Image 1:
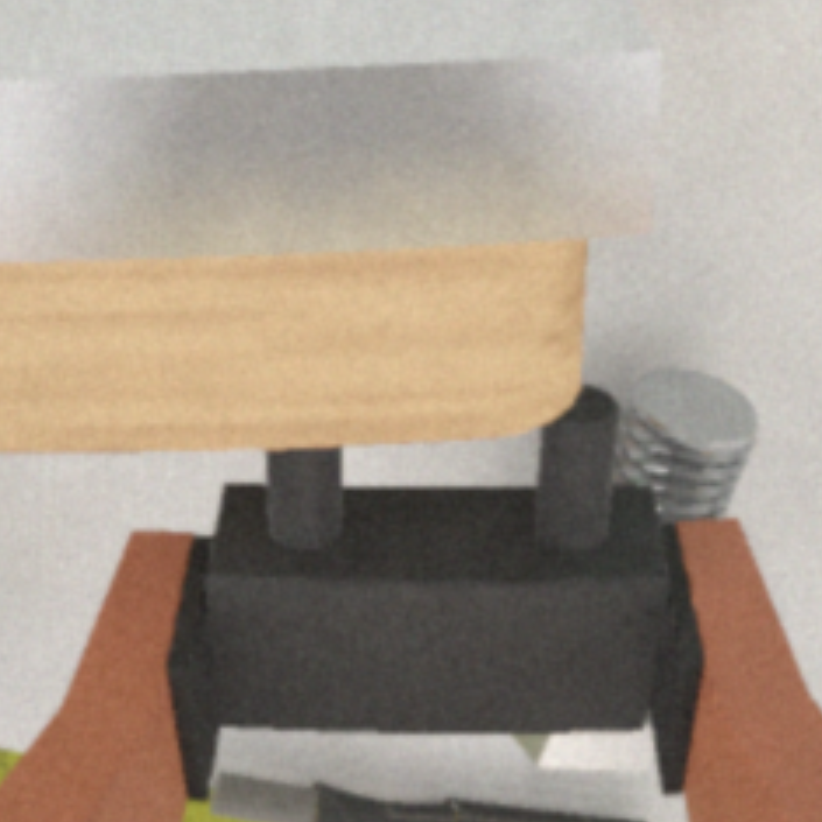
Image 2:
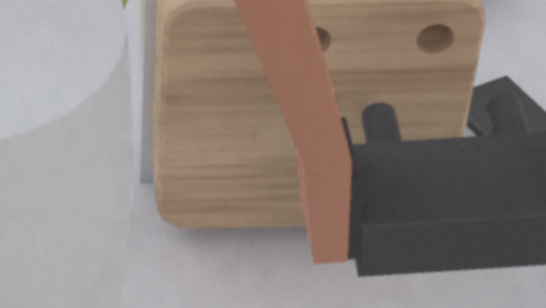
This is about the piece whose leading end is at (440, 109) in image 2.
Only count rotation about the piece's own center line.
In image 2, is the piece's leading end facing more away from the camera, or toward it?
away
